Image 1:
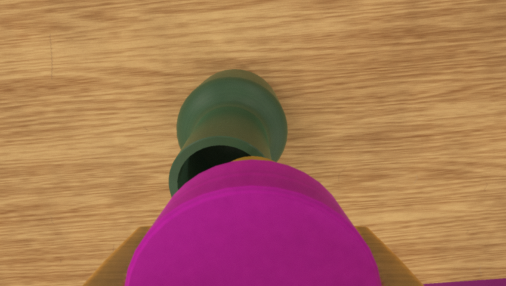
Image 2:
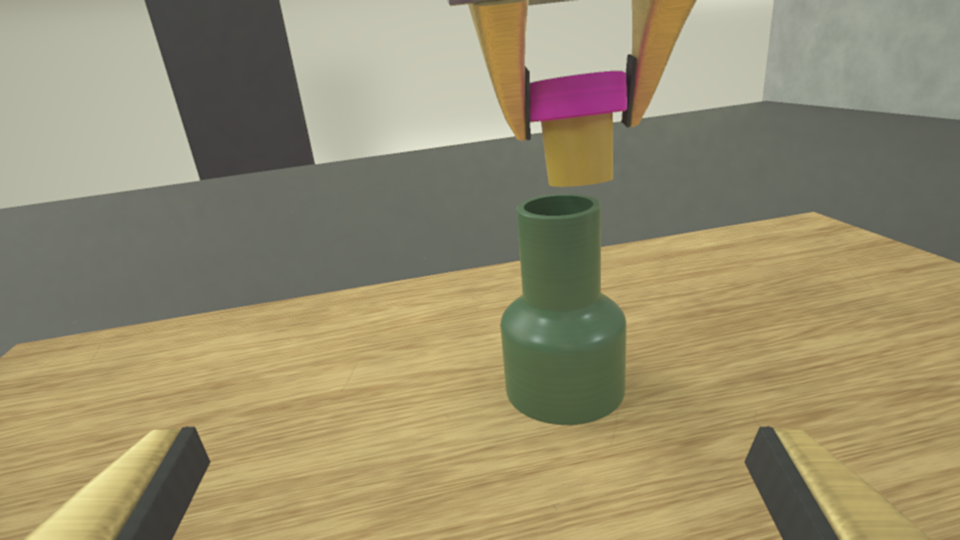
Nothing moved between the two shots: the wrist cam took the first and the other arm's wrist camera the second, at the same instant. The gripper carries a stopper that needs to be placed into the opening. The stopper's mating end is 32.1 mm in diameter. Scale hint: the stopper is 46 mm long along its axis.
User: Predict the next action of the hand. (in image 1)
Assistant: Tilt the stopper's tail end 8 degrees to the far side, pivoting on its leading end. Move the stopper 11.3 mm left and 2.0 mm to the far side. Then slide it straight in.
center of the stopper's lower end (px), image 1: [253, 198]
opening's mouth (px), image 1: [221, 186]
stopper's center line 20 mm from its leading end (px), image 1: [253, 230]
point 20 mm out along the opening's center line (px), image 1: [215, 219]
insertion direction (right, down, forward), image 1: [-0.01, -0.35, 0.94]
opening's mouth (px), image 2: [558, 205]
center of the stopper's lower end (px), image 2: [580, 181]
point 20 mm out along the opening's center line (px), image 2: [556, 163]
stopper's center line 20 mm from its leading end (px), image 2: [577, 138]
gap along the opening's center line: 9.9 mm
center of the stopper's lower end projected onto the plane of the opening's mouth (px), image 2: [580, 201]
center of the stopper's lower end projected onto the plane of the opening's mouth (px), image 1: [252, 184]
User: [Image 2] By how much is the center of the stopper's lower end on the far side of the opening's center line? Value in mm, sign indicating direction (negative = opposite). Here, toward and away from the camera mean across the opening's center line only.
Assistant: +3.9
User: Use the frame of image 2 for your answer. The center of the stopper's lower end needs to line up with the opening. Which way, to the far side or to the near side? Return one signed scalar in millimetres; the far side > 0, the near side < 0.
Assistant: -3.9
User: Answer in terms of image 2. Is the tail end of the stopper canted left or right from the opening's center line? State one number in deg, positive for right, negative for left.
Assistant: -3
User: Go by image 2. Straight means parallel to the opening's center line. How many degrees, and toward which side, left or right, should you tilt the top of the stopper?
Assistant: 3 degrees, right
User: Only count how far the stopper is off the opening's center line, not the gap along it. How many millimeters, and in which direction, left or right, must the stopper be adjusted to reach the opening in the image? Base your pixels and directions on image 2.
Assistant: 10.8 mm, left
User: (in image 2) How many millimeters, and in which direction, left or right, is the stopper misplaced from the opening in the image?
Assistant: 10.8 mm, right
